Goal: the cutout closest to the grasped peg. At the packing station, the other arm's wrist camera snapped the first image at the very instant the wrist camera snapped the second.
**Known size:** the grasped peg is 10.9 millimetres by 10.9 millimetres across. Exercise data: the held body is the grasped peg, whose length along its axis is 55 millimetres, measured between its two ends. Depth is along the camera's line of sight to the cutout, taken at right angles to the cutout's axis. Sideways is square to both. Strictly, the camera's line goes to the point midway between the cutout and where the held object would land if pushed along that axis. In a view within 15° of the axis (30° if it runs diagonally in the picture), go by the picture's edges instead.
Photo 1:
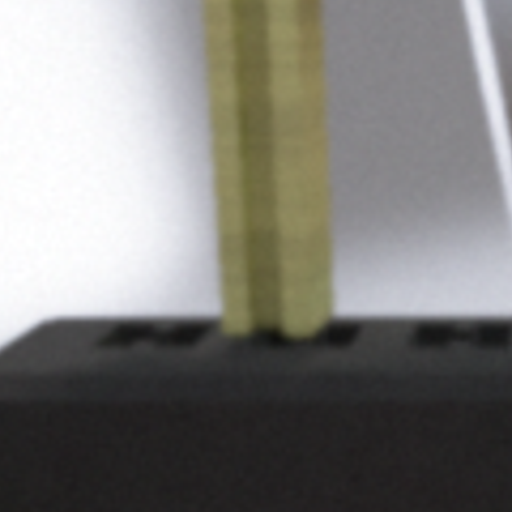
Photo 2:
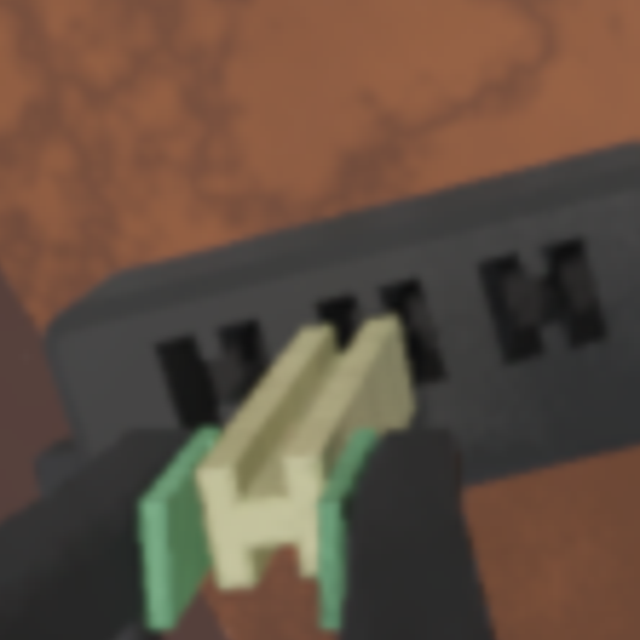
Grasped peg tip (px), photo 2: [359, 367]
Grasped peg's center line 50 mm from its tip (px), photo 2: [277, 507]
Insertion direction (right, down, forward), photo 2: [0.01, -0.21, 0.98]
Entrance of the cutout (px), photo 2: [381, 341]
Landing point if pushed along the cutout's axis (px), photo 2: [361, 364]
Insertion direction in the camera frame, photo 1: [0.00, 0.97, 0.25]
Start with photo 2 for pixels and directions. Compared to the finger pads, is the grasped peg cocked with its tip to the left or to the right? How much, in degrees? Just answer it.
0°
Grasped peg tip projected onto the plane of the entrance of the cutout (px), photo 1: [281, 339]
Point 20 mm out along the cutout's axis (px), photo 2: [355, 386]
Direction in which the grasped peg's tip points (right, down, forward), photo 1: [0.00, 0.97, 0.25]
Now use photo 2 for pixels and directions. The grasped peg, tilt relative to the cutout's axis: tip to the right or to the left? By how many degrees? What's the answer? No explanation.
0°
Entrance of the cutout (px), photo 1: [307, 335]
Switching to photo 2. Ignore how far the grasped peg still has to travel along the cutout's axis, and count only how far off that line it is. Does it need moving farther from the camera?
No.
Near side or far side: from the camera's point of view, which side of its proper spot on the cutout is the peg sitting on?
Far side
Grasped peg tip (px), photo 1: [280, 327]
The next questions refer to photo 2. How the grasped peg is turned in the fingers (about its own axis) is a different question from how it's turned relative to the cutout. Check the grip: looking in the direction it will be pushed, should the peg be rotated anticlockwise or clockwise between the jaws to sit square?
It should be rotated clockwise between the jaws.
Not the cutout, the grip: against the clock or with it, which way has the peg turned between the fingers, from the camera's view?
against
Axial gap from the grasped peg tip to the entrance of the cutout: 1.5 mm
